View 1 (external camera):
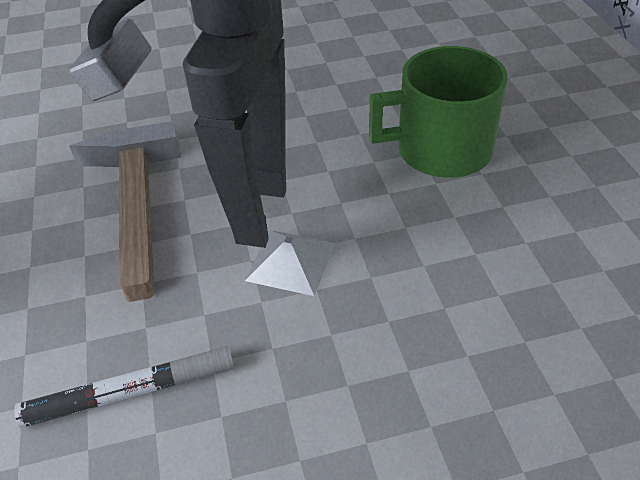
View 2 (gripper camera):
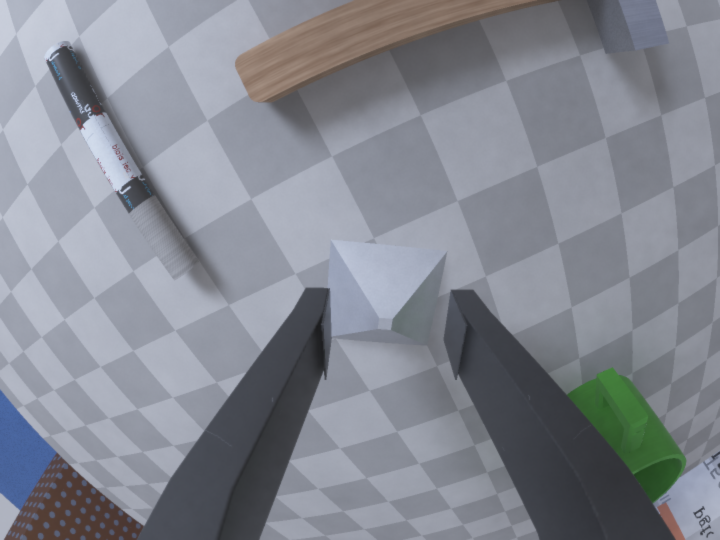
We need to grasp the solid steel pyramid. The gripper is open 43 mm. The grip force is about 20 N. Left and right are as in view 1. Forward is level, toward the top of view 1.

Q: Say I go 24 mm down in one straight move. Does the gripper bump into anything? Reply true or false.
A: false
